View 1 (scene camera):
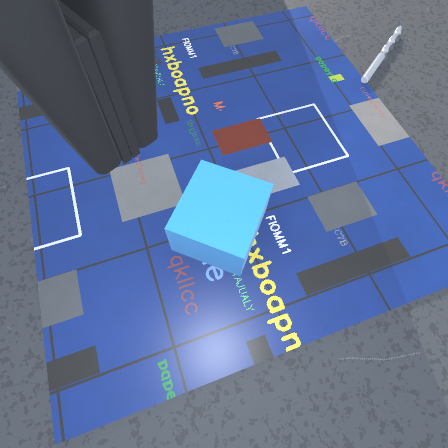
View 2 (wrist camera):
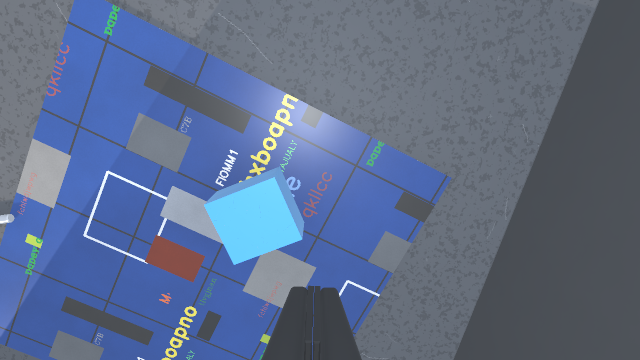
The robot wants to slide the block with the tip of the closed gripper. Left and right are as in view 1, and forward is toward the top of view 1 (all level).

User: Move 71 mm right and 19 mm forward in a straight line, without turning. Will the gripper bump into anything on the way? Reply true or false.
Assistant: false
